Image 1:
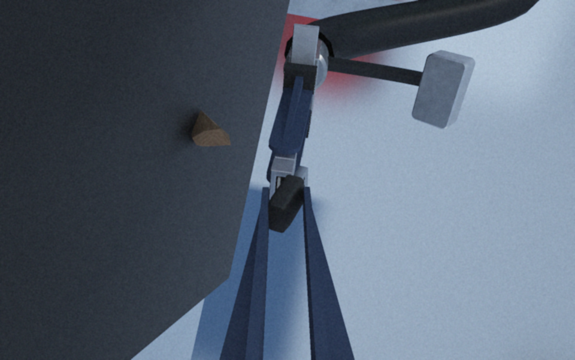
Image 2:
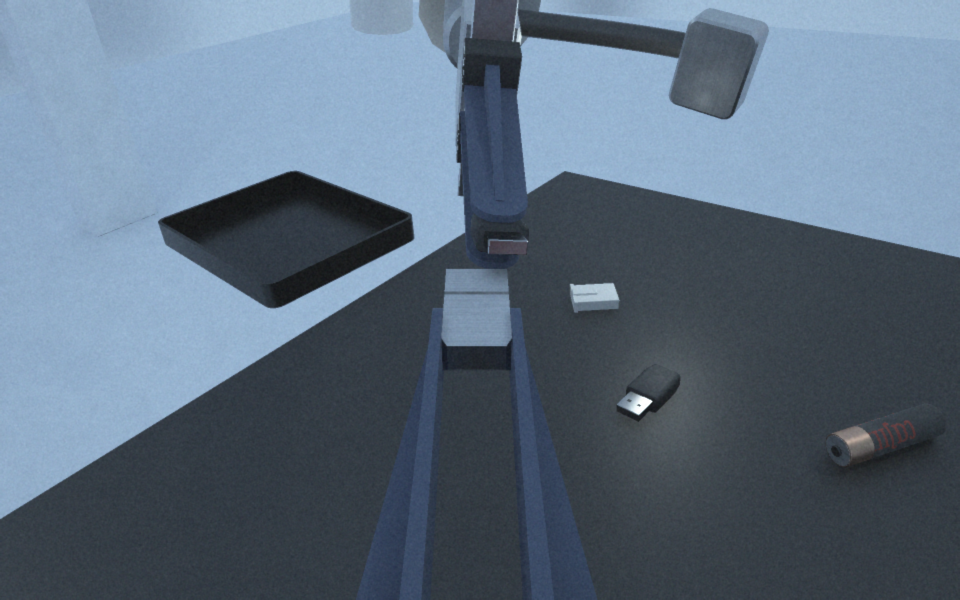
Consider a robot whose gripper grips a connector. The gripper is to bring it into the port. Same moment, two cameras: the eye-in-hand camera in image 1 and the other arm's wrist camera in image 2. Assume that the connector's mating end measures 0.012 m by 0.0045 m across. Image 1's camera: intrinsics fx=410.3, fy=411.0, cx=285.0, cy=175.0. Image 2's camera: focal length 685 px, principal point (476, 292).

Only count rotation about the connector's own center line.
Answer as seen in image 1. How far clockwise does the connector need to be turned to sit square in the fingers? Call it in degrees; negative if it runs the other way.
0.3
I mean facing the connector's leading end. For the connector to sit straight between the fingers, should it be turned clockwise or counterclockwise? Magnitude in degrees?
counterclockwise, 0.3°
